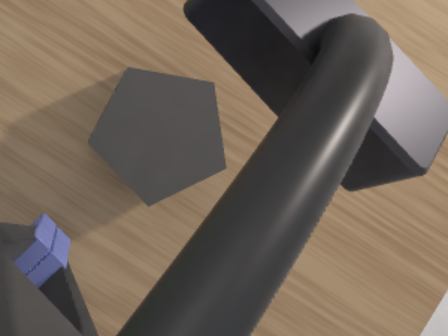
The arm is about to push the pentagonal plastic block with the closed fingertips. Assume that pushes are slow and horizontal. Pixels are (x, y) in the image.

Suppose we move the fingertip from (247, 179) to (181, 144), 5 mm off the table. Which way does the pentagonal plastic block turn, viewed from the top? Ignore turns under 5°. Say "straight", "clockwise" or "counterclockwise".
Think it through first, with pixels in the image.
In the image, it goes mostly left.
The center of mass is at (157, 131).
The push's line passes through the center of mass.
Pushing left, through the center of mass, slides it with almost no turn.
Answer: straight
